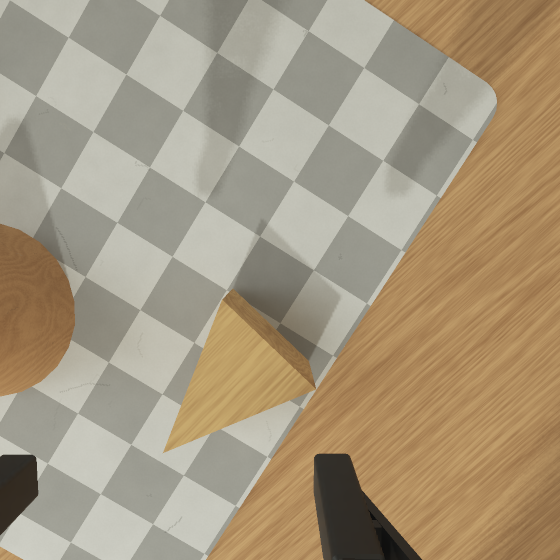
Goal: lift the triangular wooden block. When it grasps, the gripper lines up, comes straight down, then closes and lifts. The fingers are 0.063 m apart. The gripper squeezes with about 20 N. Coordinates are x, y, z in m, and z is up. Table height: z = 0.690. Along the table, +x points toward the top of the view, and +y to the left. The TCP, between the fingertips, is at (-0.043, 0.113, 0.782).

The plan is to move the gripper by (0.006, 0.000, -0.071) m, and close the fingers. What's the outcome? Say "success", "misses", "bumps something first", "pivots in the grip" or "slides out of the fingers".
bumps something first

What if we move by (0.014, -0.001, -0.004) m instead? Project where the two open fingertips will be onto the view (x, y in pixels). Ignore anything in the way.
(48, 410) and (316, 410)

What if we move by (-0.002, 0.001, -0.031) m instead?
(92, 425) and (300, 424)
